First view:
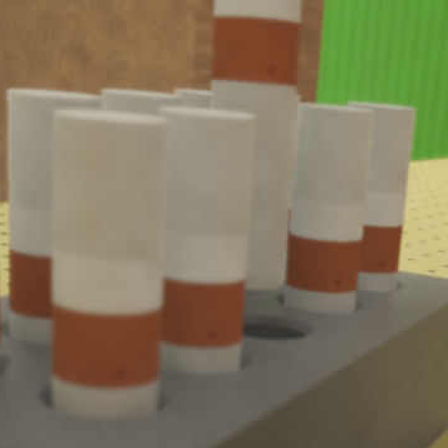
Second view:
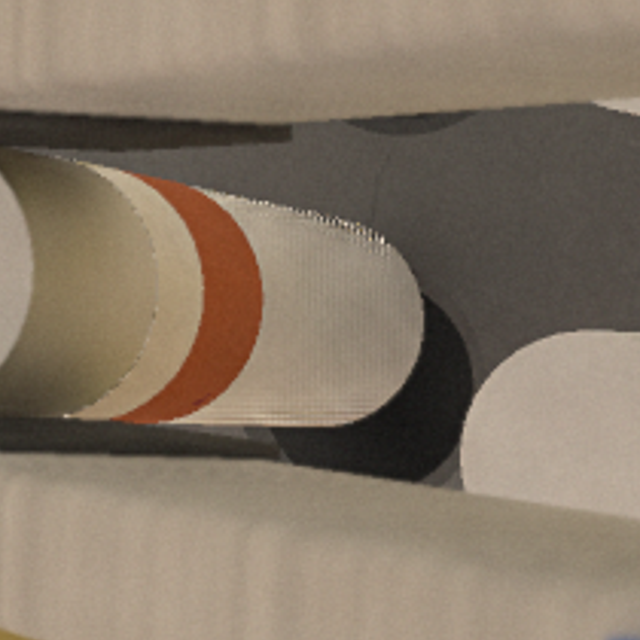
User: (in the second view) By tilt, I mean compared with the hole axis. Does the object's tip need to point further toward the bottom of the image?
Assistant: No
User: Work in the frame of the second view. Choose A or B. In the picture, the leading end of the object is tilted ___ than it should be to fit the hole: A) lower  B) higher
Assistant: A
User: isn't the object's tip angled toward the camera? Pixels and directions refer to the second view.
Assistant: no
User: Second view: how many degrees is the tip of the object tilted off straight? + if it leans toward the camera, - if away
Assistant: -2.5°
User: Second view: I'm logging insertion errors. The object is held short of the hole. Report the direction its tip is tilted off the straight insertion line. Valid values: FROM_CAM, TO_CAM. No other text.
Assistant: FROM_CAM
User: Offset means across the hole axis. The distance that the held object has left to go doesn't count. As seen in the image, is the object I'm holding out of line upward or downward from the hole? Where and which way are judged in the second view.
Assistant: upward
